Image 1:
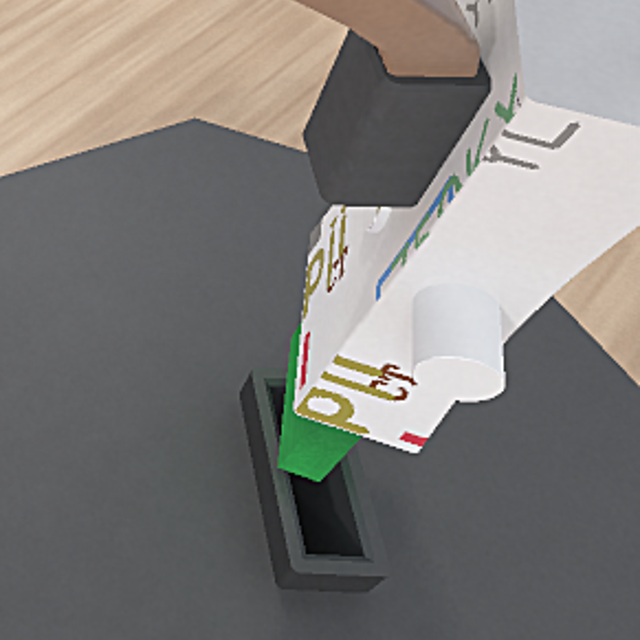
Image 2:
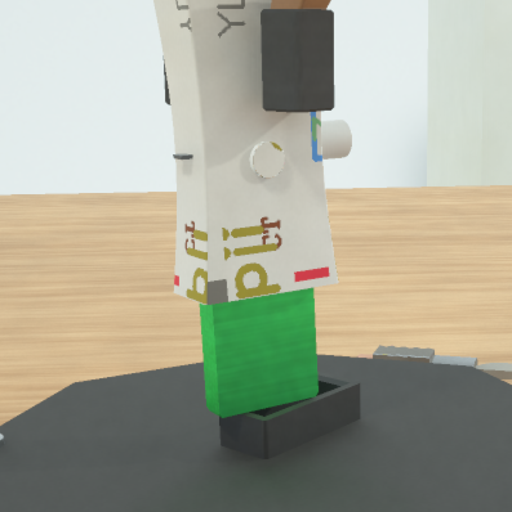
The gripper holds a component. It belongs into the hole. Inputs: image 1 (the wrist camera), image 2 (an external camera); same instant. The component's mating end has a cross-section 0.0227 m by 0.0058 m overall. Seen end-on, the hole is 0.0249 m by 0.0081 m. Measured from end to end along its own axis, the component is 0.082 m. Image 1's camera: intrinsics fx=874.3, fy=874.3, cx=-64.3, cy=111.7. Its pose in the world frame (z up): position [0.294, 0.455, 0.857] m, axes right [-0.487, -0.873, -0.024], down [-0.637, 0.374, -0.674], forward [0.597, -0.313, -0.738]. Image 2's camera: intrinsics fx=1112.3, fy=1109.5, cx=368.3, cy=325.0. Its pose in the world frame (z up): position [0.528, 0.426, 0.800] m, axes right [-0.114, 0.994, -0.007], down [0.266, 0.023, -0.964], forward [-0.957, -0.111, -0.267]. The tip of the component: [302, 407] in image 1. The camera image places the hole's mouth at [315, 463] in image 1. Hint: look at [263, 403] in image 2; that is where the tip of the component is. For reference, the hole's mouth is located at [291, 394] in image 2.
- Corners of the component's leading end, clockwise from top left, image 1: [290, 342], [325, 353], [316, 480], [277, 467]
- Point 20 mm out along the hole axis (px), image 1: [360, 406]
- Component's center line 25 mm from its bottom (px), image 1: [362, 329]
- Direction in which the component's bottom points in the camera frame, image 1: [-0.01, 0.67, 0.74]
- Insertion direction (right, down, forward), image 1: [0.02, 0.67, 0.74]
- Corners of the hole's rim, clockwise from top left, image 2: [235, 406], [316, 376], [344, 383], [264, 414]
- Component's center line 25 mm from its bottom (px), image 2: [256, 283]
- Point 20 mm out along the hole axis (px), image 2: [289, 302]
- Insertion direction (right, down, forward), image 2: [0.01, 0.96, 0.27]
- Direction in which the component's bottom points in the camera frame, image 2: [0.03, 0.97, 0.25]
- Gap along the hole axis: 0.3 mm
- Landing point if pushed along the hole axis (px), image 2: [263, 405]
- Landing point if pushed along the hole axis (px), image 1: [302, 408]

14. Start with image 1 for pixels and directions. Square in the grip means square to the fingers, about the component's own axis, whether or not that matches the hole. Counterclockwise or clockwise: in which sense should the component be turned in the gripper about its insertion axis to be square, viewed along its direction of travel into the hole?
Counterclockwise

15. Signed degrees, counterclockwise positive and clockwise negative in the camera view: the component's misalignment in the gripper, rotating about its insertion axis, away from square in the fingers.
-18°

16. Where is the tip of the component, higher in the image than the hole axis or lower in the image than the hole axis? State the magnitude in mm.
8.5 mm higher

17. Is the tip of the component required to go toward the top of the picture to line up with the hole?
No

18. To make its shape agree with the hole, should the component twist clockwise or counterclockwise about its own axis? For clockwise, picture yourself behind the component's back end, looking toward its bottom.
Counterclockwise
